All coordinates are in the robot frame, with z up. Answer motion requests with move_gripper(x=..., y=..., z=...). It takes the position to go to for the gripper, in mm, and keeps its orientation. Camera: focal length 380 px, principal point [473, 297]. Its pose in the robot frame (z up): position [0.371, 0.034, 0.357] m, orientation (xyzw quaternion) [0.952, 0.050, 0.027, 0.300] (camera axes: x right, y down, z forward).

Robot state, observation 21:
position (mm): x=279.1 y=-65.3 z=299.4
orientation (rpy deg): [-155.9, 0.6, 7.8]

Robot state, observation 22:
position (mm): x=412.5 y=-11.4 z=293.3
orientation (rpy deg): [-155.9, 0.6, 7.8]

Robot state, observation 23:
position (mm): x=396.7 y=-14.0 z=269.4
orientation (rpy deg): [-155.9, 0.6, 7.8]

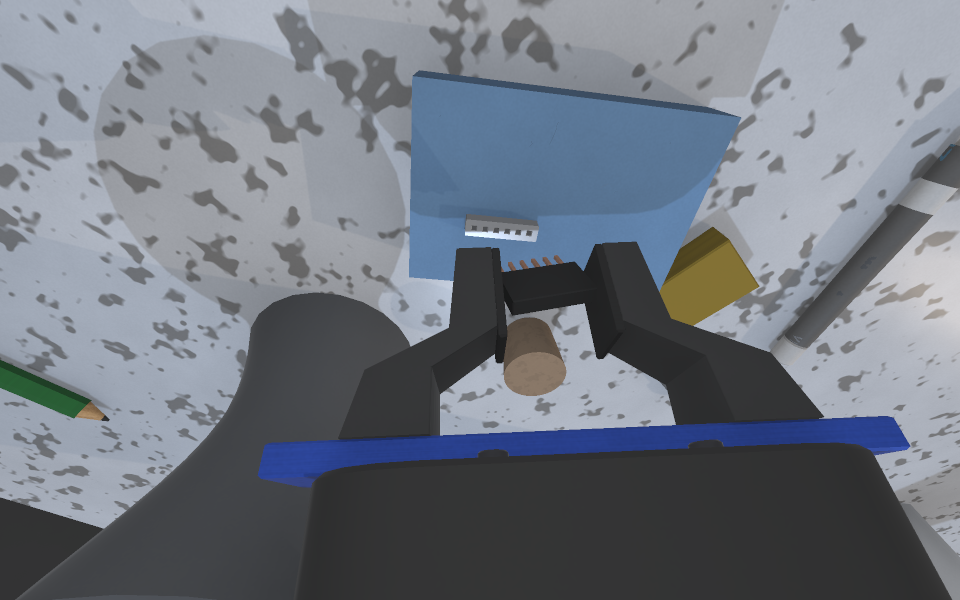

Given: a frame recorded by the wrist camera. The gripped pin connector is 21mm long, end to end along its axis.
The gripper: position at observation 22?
x=412.5 y=-11.4 z=293.3
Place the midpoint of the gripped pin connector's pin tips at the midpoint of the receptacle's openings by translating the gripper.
move_gripper(x=390.3, y=-12.0, z=254.9)
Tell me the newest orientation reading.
[-155.9, 0.6, 7.8]
